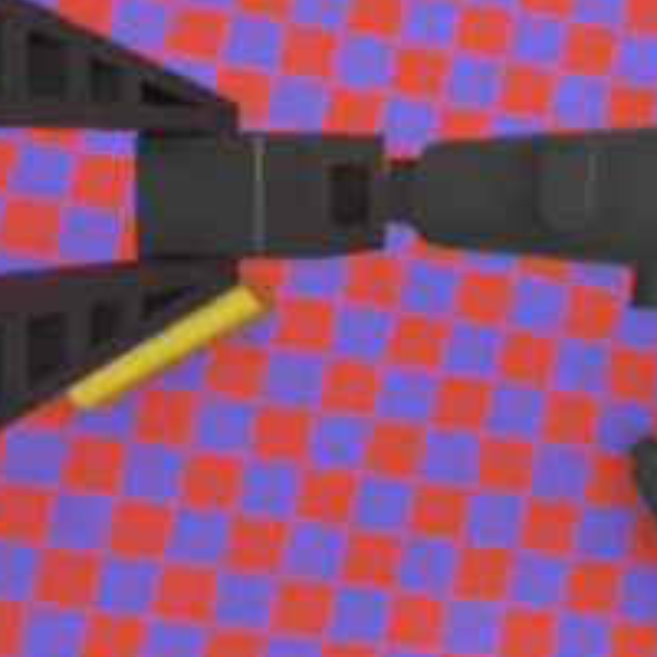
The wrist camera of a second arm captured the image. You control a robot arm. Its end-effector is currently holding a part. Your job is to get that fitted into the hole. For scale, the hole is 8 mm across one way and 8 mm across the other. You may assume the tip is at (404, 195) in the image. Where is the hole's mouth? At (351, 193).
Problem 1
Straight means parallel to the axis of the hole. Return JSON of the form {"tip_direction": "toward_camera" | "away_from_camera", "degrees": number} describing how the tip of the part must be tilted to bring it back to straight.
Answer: {"tip_direction": "toward_camera", "degrees": 5}
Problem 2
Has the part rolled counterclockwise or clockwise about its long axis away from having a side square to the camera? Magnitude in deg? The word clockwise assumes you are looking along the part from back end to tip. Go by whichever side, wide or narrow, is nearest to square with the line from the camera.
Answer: 10° clockwise
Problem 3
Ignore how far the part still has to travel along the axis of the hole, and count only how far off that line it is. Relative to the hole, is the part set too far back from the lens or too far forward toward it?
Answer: Too far forward toward the lens, 16.7 mm.
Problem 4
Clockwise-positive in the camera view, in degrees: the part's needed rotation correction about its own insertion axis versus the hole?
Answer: -12°
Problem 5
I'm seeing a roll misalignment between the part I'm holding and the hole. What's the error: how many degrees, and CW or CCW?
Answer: 12° CW
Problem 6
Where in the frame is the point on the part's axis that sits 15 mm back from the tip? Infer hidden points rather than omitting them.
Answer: (523, 197)
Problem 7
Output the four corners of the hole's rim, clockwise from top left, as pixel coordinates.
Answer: (332, 163), (369, 163), (369, 222), (332, 225)
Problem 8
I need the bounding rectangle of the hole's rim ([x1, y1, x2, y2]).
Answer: [332, 163, 369, 225]
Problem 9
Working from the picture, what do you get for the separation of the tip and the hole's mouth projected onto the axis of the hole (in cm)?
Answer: 1.71
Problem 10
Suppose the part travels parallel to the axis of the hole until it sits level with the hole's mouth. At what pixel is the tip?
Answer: (265, 195)
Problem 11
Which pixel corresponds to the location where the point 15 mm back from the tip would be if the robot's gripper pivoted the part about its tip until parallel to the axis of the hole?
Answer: (529, 195)
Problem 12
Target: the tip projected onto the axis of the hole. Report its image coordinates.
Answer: (476, 194)
